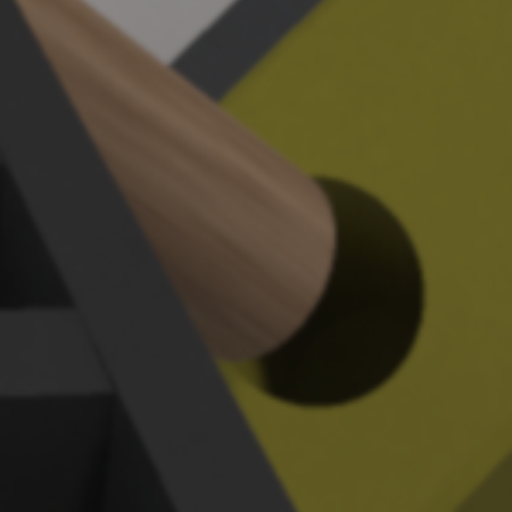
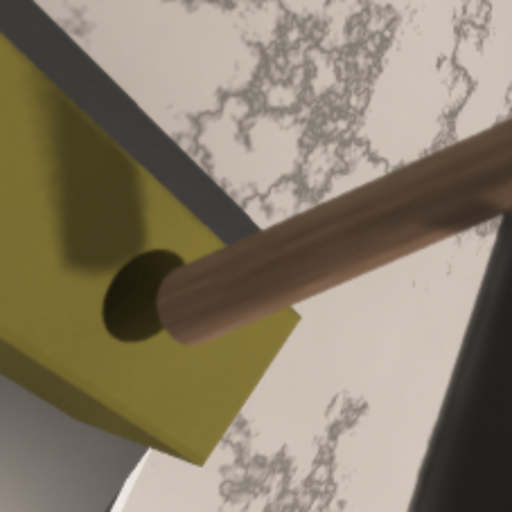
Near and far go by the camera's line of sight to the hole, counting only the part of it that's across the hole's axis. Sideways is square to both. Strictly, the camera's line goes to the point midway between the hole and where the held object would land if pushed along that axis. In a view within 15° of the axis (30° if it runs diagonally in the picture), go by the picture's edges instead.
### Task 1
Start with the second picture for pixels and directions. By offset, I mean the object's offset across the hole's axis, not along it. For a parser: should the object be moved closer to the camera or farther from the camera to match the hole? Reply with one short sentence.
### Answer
It should be moved farther from the camera.
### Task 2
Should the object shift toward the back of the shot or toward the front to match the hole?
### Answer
Toward the back
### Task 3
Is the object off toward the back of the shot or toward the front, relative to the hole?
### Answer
Toward the front
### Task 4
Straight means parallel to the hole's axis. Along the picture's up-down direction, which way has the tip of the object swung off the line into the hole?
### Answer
Downward
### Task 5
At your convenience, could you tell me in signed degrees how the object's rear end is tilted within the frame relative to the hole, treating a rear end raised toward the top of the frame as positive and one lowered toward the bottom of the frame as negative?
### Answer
+30°
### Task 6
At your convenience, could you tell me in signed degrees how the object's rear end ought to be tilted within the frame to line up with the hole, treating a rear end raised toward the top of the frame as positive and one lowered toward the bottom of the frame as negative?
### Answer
-30°
